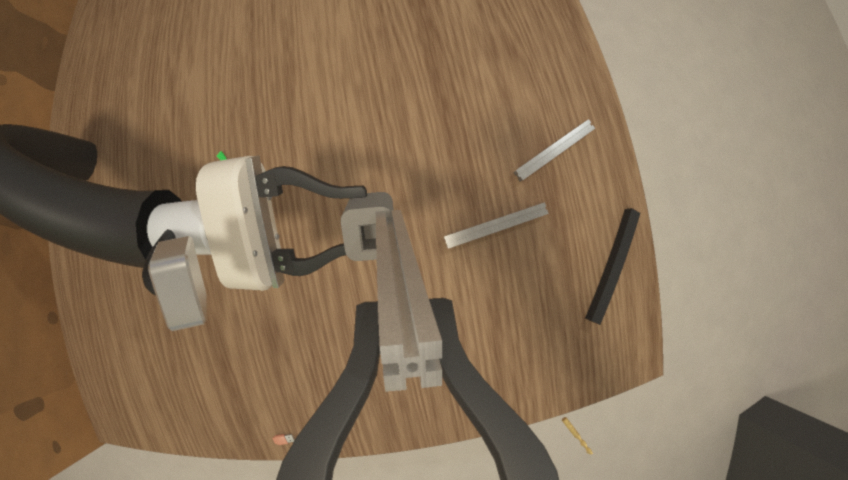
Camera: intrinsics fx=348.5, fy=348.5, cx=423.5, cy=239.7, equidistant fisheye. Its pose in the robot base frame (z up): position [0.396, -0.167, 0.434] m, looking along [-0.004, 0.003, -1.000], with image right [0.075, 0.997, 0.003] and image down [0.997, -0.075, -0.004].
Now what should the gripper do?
Tilt the gripped profile's back end 2° left and 3° to the far side, pivoting on its tip. Roll it 2° counterclockwise, as seen from its back end. Shift the gripped profile 8.2 mm left and 10.5 mm to the far side. Then slide it straight in.
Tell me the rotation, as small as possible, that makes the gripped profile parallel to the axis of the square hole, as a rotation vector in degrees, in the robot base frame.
[2, 2, -1]
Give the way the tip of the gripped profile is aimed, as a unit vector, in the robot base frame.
[-0.33, -0.11, -0.94]
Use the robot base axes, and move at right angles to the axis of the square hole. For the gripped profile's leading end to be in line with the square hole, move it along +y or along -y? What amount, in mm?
-y, 9.9 mm
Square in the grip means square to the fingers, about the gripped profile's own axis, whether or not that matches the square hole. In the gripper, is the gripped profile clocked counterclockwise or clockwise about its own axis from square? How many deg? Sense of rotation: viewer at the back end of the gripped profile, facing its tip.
0°
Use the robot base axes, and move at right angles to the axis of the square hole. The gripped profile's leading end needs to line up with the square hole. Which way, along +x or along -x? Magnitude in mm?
+x, 8.5 mm
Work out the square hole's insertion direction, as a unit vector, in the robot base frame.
[-0.37, -0.06, -0.93]
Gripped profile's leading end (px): (388, 222)
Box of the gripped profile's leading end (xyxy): [375, 209, 401, 235]
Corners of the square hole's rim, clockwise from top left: (360, 226), (385, 224), (388, 248), (363, 250)
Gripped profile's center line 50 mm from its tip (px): (393, 251)
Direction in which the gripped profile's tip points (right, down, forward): [-0.14, -0.31, 0.94]
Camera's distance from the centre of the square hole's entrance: 21.5 cm
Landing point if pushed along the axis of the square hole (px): (388, 222)
